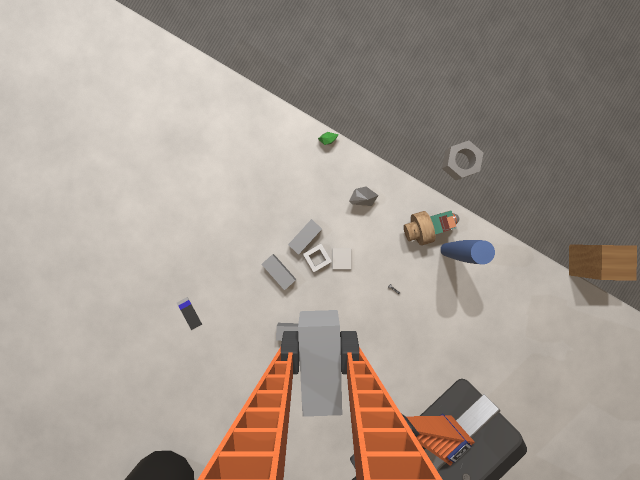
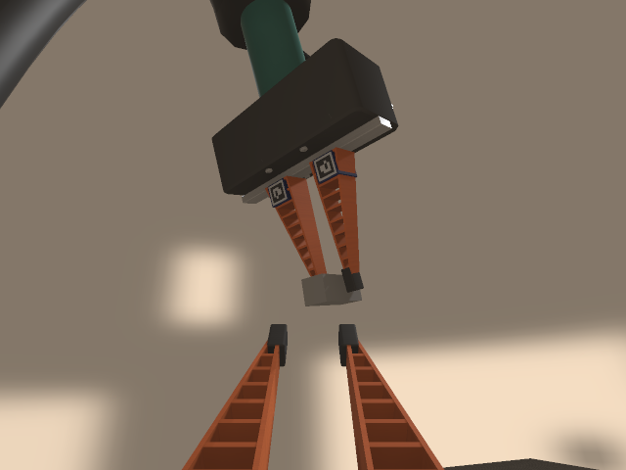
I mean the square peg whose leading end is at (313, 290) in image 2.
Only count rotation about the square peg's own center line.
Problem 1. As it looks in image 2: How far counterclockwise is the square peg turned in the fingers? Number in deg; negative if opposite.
0
